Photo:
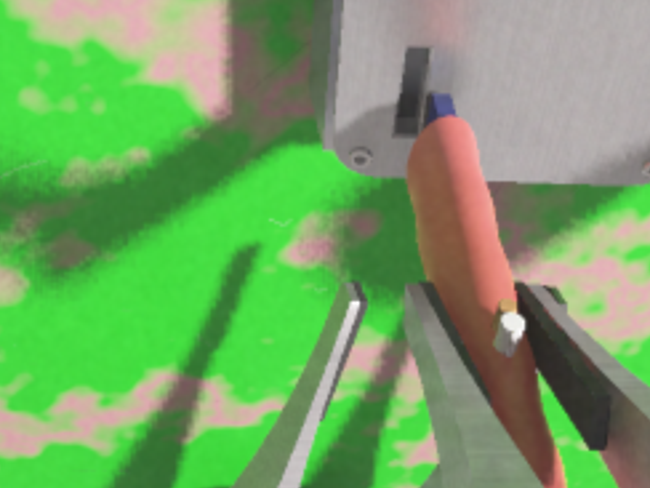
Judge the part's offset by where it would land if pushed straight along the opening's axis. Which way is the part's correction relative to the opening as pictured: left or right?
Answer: Left
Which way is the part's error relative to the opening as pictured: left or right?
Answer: Right
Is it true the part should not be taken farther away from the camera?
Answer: Yes
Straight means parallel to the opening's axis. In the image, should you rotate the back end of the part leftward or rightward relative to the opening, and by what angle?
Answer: Leftward, 3°
